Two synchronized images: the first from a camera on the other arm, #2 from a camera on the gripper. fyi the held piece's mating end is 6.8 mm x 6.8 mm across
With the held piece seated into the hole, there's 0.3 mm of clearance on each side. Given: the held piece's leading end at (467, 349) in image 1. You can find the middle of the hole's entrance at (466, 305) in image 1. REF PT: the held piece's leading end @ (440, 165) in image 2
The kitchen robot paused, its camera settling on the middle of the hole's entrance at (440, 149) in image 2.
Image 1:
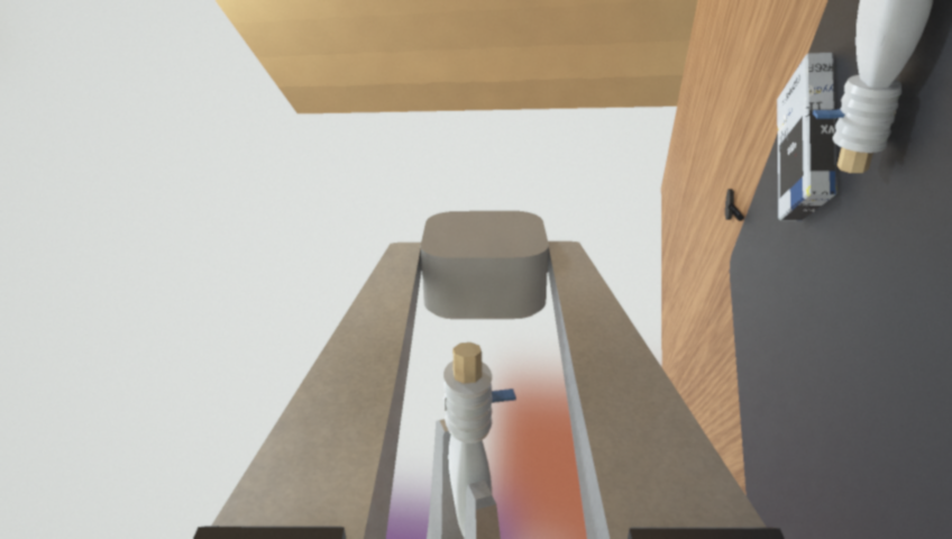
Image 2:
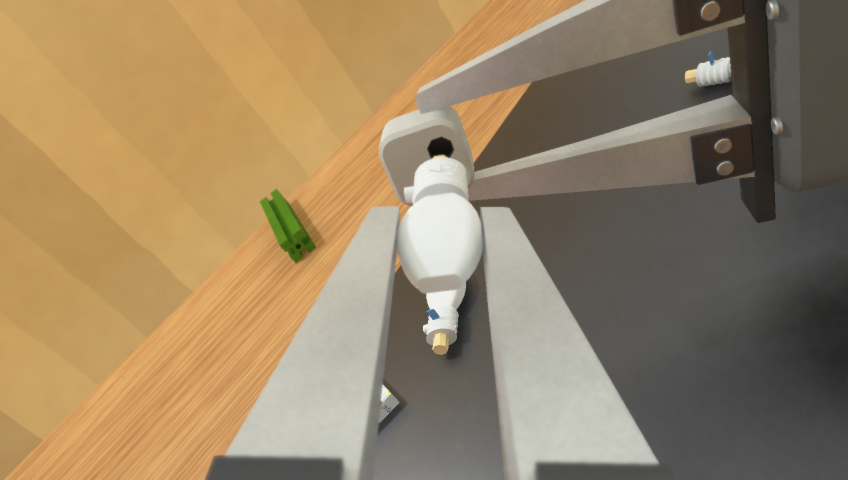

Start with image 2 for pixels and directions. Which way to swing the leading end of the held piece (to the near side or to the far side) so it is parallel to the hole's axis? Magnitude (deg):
0 degrees
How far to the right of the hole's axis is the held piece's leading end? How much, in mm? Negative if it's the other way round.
0.0
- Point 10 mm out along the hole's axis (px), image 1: (467, 341)
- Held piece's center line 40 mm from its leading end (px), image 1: (469, 473)
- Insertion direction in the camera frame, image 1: [-0.01, -0.90, -0.43]
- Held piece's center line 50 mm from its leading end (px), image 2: (439, 257)
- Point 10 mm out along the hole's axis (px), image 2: (440, 162)
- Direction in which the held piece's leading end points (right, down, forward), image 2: [0.04, -0.54, 0.84]
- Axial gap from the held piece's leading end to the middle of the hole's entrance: 12.1 mm
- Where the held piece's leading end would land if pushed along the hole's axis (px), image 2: (440, 149)
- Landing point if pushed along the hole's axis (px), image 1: (466, 305)
